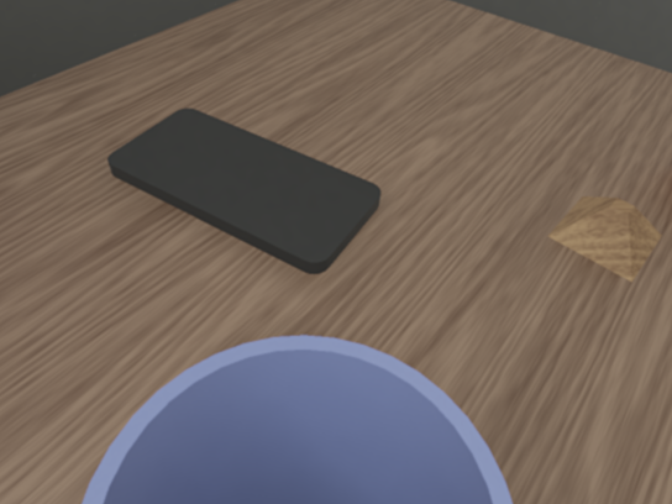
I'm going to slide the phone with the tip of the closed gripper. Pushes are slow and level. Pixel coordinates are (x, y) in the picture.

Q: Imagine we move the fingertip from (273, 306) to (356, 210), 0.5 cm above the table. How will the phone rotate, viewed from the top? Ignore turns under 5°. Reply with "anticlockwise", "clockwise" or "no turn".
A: anticlockwise
